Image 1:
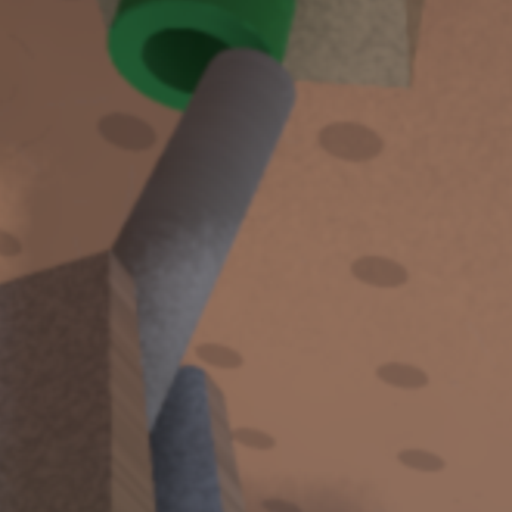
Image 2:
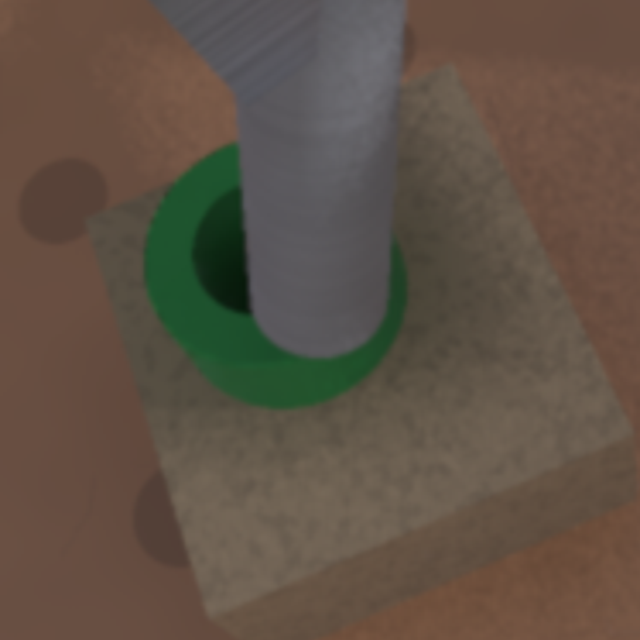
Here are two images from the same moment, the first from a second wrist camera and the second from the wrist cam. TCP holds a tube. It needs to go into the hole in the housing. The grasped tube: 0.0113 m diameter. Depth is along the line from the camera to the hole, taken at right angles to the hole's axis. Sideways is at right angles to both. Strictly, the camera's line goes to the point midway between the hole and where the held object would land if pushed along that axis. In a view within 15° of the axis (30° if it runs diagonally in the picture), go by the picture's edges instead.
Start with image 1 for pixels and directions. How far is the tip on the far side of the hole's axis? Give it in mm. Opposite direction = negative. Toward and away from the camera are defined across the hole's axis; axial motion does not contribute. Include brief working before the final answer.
Image 1: tip at (250, 86), hole at (191, 62)
Image 2: tip at (319, 296), hole at (263, 245)
Let g be the gap along the axis, d the offset away from image 1's camera, and s the offset to the right in image 1
s ≈ 7.8 mm
In image 1 it looks 0.8 mm out along the axis: 0.79 g + 0.61 d - 0.02 s = 0.8
In image 2 it looks 1.9 mm across the axis (right is positive): -0.9 d - 0.43 s = 1.9
Solving: g = 5.7 mm, d = -5.8 mm
=> -5.8
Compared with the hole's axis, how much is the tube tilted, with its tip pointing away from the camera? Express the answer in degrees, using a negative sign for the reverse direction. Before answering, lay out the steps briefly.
If it were straight, the tube would be seen about 52° from end-on
It's seen about 42° from end-on
Its tail end leans 52 - 42 = 10° toward the camera, so its tip points away from the camera
=> 10
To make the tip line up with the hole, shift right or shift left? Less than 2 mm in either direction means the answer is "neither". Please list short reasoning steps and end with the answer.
Tip at (250, 86), hole at (191, 62)
Gap along the axis ≈ 5.8 mm
Pushed straight in, it lands at (259, 50)
Its miss has a component of 62.6 px right
Scale that way ≈ 8.06 px/mm
Offset = 62.6 / 8.06 = 7.8 mm
=> left
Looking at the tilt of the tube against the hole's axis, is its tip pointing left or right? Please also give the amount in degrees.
right, 8°
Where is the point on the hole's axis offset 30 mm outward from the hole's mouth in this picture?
(133, 263)
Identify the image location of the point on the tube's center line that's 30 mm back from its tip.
(166, 259)
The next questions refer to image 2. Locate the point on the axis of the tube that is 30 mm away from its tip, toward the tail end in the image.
(317, 66)
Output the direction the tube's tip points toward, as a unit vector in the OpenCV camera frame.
[-0.01, 0.61, 0.79]
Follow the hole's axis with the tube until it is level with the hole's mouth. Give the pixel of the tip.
(332, 320)
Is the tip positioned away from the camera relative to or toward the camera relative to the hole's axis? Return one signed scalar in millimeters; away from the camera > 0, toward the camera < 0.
-9.5
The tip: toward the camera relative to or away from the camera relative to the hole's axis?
toward
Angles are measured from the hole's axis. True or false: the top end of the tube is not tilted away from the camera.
False
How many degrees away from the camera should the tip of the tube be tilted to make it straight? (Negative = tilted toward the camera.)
3°
